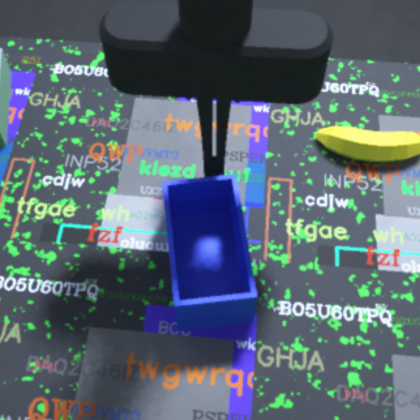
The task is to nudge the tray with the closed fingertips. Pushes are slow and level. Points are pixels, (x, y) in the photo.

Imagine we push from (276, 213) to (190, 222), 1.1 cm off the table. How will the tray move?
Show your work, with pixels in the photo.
In the photo, it goes mostly left.
The center of mass is at (207, 254). Projected to the push's height, it's at (207, 260).
The push's line passes above the center of mass.
Pushing left, above the center of mass, turns it counterclockwise.
Answer: It slides, and turns counterclockwise by about 35° (seen from above).
